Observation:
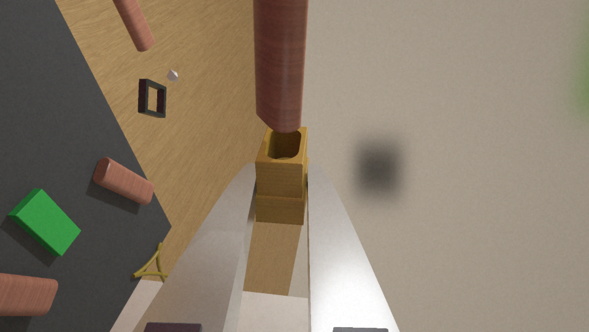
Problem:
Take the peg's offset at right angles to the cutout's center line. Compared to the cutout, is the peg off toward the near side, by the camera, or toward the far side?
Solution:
Toward the far side, 11.7 mm.
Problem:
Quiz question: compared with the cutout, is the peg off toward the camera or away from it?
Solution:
Away from it
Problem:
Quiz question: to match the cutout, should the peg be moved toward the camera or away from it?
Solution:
Toward it
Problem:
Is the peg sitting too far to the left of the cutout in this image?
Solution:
Yes
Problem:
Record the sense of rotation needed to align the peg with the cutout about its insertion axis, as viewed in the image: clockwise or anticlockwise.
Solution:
clockwise
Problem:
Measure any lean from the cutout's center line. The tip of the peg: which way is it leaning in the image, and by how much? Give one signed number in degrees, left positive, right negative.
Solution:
2°
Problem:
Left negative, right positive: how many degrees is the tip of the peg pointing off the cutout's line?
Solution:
-2°
